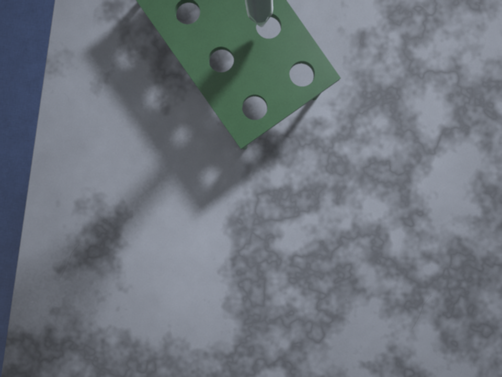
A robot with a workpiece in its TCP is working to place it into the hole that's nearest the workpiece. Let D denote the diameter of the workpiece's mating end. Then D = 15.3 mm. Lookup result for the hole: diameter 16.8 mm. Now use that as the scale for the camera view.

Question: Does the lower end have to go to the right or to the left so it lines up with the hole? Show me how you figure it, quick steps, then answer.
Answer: Lower end at (261, 24), hole at (268, 25)
Gap along the axis ≈ 7.3 mm
Pushed straight in, it lands at (261, 30)
Its miss has a component of 7.1 px to the left
Scale that way ≈ 1.52 px/mm
Offset = 7.1 / 1.52 = 4.7 mm
Answer: Right

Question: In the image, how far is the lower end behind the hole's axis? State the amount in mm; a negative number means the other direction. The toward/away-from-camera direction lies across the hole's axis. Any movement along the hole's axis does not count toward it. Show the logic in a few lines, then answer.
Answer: Lower end at (261, 24), hole at (268, 25)
Gap along the axis ≈ 7.3 mm
Pushed straight in, it lands at (261, 30)
Its miss has a component of 5.8 px toward the viewer
Scale that way ≈ 1.53 px/mm
Offset = 5.8 / 1.53 = 3.8 mm
Answer: -3.8

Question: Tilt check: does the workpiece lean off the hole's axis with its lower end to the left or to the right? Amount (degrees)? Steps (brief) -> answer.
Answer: Lower end at (261, 24)
10 mm back along its center line: (260, 13)
If it were straight, that would be at (262, 13)
The difference has a component of 1.8 px to the left
At about 1.69 px/mm, that's 1.8 / 1.69 = 1.1 mm
Its tail end leans asin(1.1 / 10) = 6° that way, so its lower end points to the right
Answer: Right, 6 deg
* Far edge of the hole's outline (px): (269, 13)
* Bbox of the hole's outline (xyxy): [255, 13, 281, 38]
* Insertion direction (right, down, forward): [-0.01, -0.01, 1.00]
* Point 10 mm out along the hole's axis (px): (269, 16)
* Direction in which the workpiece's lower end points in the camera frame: [0.10, 0.00, 1.00]
